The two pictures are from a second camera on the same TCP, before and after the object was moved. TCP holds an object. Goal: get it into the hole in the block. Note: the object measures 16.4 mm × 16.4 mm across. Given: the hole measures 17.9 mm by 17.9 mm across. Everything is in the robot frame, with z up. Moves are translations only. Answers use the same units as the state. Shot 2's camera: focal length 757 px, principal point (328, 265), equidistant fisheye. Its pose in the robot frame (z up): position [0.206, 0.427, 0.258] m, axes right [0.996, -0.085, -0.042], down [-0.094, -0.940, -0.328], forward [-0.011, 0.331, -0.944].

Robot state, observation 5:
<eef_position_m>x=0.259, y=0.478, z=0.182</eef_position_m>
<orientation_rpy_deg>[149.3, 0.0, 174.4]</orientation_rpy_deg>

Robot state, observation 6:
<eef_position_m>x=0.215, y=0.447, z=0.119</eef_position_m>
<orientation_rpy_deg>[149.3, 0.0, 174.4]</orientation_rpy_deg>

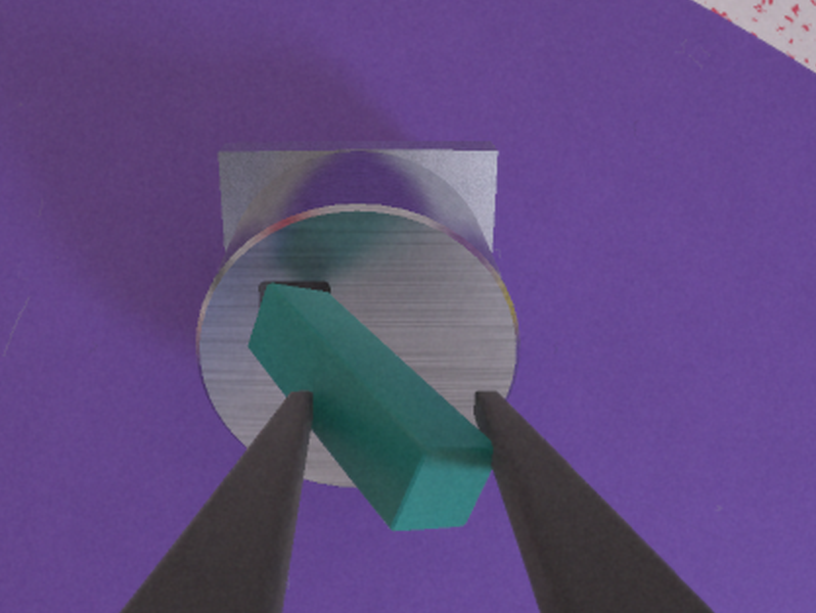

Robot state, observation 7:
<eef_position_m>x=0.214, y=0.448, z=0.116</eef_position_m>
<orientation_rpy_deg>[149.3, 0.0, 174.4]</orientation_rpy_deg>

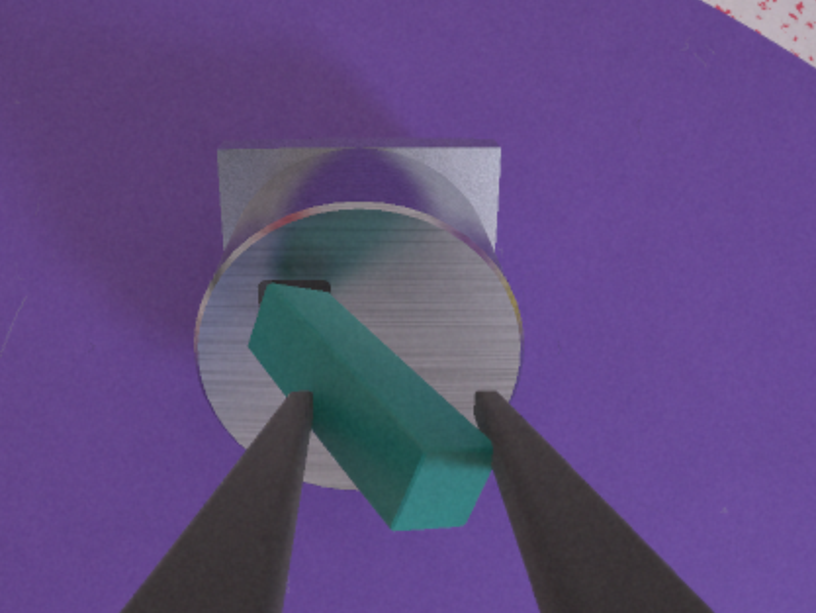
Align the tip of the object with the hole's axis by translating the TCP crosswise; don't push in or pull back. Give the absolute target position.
x=0.214, y=0.444, z=0.112
